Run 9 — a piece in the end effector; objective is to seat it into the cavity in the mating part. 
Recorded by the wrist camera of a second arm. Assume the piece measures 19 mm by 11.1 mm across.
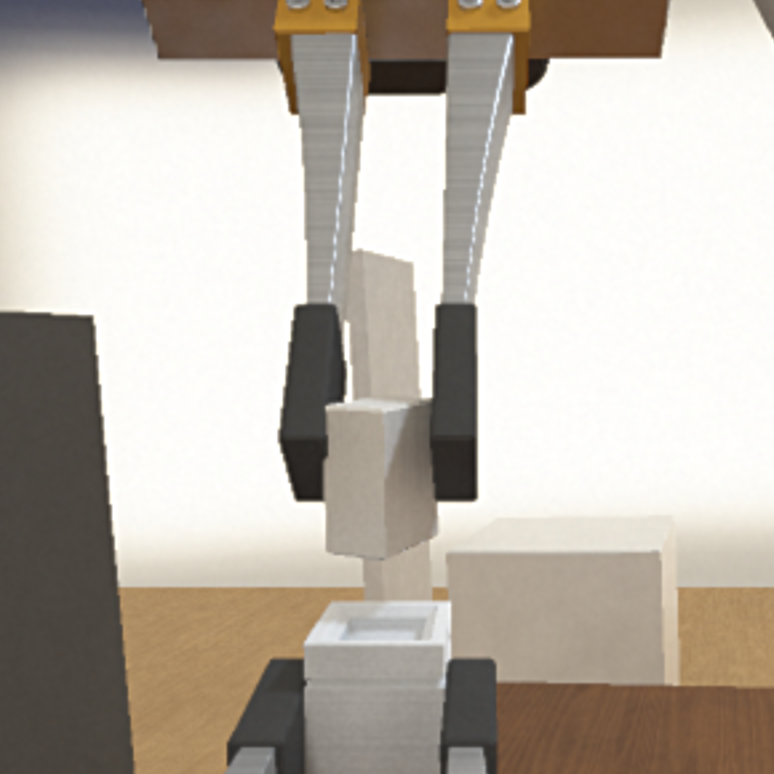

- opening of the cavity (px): [382, 621]
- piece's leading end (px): [384, 545]
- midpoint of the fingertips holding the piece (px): [381, 472]
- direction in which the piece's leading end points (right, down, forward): [0.00, 0.98, 0.18]
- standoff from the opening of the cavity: 0.009 m
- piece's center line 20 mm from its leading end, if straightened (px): [382, 428]
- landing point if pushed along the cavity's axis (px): [384, 599]
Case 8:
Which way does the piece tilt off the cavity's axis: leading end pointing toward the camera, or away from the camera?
away
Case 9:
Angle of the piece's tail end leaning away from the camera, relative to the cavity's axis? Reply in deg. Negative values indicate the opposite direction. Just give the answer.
-4
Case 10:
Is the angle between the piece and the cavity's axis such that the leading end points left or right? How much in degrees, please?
0°
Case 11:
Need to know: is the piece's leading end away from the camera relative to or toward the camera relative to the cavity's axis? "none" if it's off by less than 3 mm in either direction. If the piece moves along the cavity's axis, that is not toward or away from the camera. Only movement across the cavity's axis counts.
away
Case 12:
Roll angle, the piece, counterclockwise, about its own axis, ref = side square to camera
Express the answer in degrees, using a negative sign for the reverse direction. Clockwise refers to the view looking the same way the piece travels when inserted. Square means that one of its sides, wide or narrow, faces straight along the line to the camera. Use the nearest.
-29
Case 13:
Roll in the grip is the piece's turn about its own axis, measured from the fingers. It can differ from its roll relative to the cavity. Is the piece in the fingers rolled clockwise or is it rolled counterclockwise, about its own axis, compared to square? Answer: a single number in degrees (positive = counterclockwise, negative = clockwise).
-24
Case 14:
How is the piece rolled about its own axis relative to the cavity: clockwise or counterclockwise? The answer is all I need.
clockwise
